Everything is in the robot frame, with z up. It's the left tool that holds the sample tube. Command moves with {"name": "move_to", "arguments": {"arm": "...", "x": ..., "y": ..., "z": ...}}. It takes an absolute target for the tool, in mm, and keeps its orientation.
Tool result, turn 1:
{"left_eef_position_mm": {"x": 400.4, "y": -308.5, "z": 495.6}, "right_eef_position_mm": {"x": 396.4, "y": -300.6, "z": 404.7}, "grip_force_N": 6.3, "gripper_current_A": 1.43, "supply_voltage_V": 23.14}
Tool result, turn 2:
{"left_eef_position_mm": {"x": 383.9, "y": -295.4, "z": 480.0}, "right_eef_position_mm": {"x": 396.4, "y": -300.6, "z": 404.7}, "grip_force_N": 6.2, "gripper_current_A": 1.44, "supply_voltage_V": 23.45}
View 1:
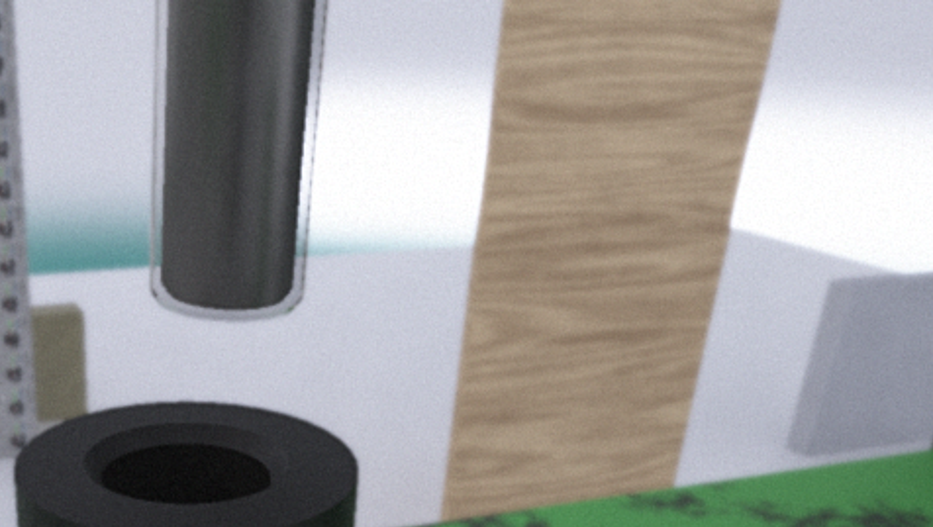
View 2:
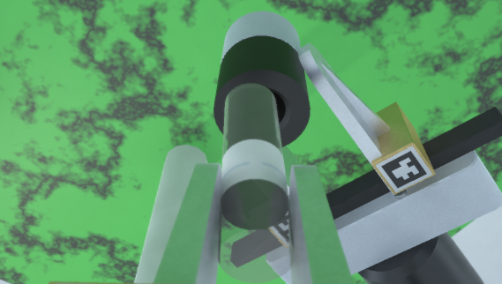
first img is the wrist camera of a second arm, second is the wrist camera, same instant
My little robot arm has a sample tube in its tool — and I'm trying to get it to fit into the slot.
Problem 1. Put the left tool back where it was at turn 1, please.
{"name": "move_to", "arguments": {"arm": "left", "x": 400.4, "y": -308.5, "z": 495.6}}
